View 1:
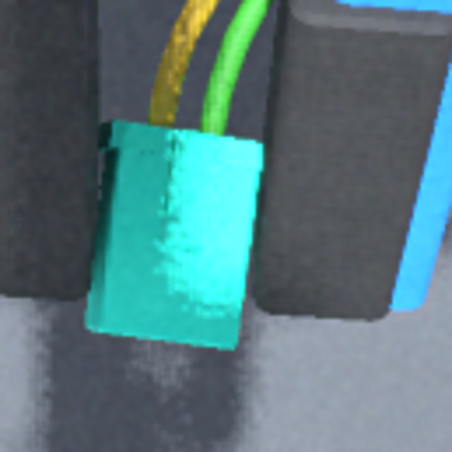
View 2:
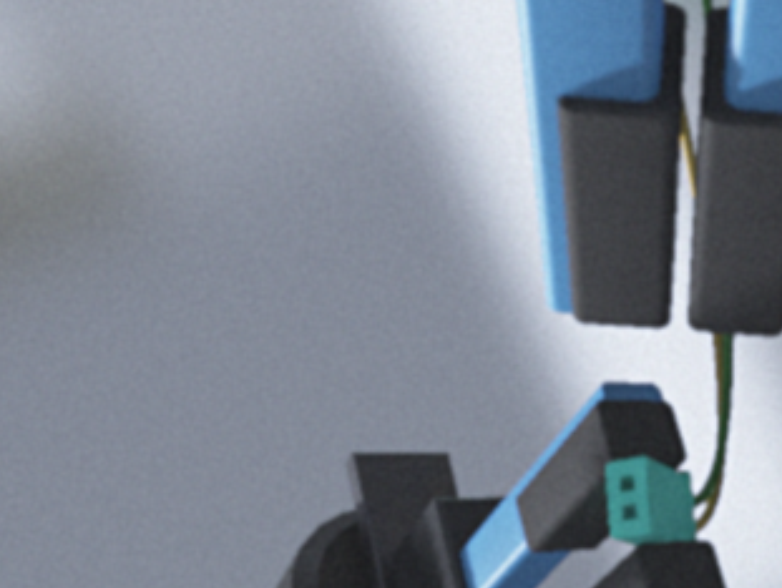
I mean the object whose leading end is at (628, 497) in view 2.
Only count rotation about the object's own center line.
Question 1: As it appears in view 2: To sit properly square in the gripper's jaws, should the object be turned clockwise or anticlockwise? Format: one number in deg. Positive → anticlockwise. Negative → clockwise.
+13
